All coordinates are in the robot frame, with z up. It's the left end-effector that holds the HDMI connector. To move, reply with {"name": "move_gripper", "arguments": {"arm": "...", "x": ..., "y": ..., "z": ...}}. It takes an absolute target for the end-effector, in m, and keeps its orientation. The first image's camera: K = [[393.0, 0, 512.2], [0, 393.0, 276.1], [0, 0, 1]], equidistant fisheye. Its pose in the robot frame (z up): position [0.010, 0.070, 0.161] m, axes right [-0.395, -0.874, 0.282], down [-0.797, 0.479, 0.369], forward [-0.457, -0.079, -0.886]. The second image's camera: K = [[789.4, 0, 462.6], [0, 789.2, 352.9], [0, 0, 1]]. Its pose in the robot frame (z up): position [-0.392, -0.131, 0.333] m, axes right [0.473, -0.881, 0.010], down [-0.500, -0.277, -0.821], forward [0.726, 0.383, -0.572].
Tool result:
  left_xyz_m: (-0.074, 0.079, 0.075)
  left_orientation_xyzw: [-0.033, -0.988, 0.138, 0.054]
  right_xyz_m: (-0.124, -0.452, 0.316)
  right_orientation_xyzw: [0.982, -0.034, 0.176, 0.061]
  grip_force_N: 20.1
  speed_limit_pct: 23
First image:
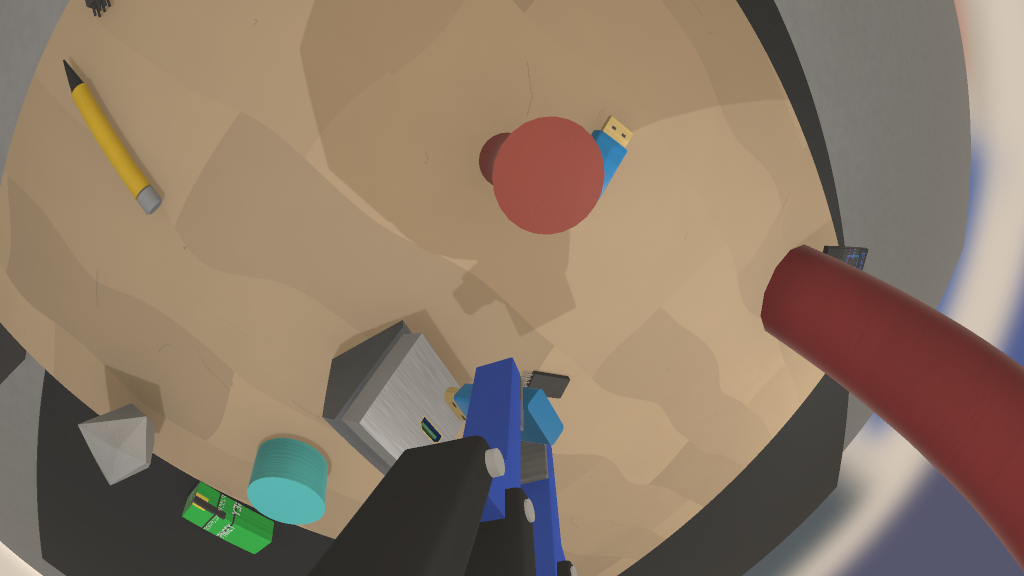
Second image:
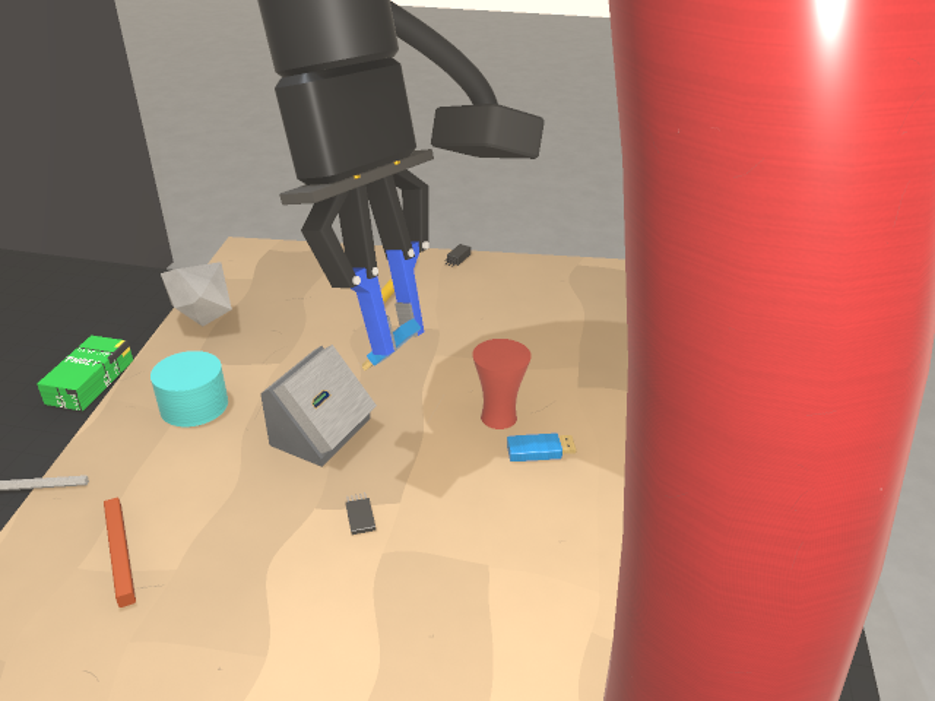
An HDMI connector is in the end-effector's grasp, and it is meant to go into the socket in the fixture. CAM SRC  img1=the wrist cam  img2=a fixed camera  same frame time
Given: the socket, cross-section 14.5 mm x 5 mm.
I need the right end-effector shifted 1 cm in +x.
{"name": "move_gripper", "arguments": {"arm": "right", "x": -0.114, "y": -0.452, "z": 0.316}}

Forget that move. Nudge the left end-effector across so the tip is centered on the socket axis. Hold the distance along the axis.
{"name": "move_gripper", "arguments": {"arm": "left", "x": -0.096, "y": 0.078, "z": 0.074}}
